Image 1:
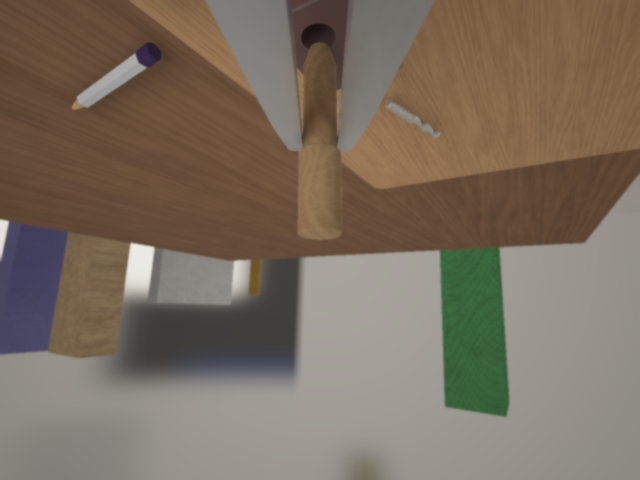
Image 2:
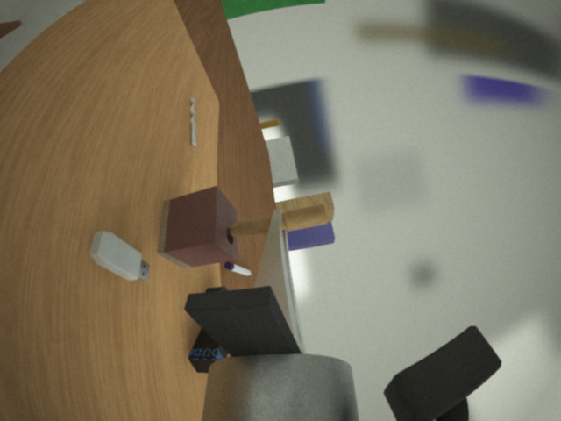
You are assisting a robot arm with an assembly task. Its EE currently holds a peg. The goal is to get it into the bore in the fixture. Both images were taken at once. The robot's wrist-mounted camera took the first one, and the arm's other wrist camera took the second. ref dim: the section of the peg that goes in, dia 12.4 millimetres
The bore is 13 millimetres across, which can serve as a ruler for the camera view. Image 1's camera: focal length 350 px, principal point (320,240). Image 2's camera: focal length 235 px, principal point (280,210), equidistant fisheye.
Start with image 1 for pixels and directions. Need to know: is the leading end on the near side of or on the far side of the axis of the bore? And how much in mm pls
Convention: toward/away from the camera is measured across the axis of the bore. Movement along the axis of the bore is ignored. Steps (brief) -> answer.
Image 1: leading end at (319,50), bore at (318,37)
Image 2: leading end at (232,231), bore at (230,236)
Let g be the gap along the axis, d the offset away from image 1's camera, and s the offset to the right in image 1
s ≈ 0.4 mm
In image 1 it looks 4.3 mm out along the axis: 0.73 g + 0.68 d = 4.3
In image 2 it looks -3.4 mm across the axis (down is positive): -0.62 d - 0.78 s = -3.4
Solving: g = 1.3 mm, d = 5.0 mm
Answer: Far side, 5.0 mm
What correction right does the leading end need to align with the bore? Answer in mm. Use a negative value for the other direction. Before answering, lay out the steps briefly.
Leading end at (319,50), bore at (318,37)
Gap along the axis ≈ 1.3 mm
Pushed straight in, it lands at (319,47)
Its miss has a component of 1.2 px right
Scale that way ≈ 2.65 px/mm
Offset = 1.2 / 2.65 = 0.5 mm
Answer: -0.5
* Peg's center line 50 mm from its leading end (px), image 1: (319,171)
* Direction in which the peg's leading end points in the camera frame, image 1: [0.00, -0.97, 0.22]
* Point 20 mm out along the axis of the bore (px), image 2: (254,231)
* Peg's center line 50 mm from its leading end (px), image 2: (295,219)
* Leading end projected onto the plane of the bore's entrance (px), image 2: (230,231)
